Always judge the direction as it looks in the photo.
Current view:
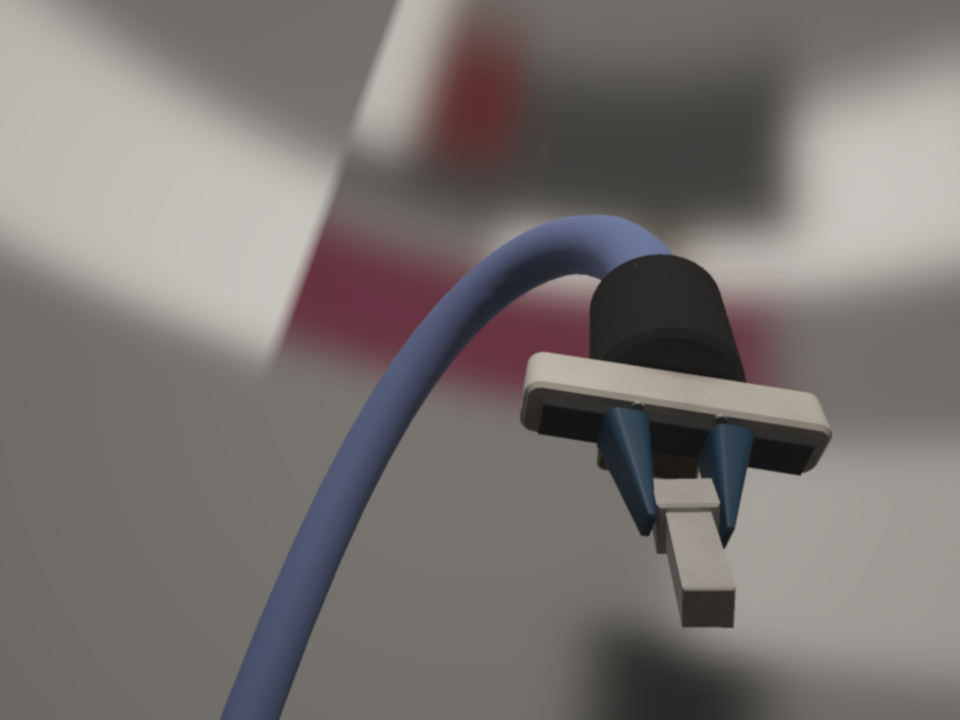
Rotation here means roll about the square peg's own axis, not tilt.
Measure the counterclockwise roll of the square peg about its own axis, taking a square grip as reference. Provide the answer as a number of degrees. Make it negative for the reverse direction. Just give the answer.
13
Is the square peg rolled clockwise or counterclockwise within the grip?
counterclockwise
